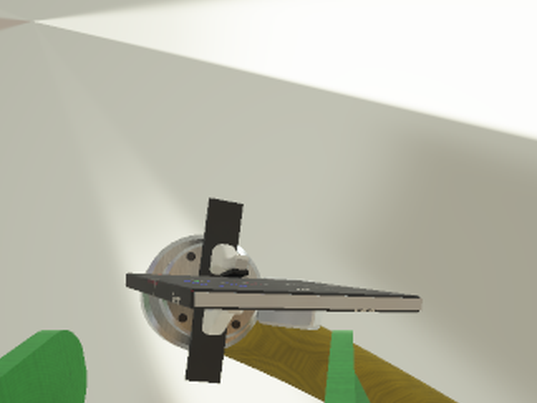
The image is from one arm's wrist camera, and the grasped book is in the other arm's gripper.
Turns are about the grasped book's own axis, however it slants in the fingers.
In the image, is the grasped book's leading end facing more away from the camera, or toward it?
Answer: Toward
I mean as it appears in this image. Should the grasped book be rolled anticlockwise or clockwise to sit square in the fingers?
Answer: Clockwise
